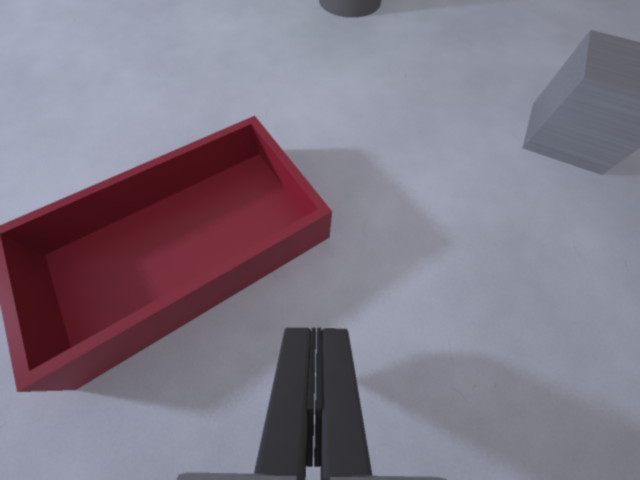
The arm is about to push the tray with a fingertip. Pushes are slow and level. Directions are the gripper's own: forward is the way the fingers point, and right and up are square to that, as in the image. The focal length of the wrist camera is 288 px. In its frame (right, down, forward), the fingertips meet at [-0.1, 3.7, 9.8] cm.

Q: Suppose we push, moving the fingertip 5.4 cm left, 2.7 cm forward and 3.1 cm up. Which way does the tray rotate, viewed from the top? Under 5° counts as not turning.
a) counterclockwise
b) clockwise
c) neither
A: c
